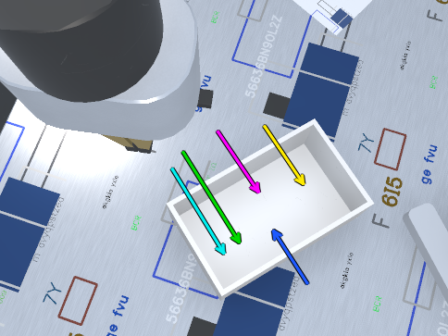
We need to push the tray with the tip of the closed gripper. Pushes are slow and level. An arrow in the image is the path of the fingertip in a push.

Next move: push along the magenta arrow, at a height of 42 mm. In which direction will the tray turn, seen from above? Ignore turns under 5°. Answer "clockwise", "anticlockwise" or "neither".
neither
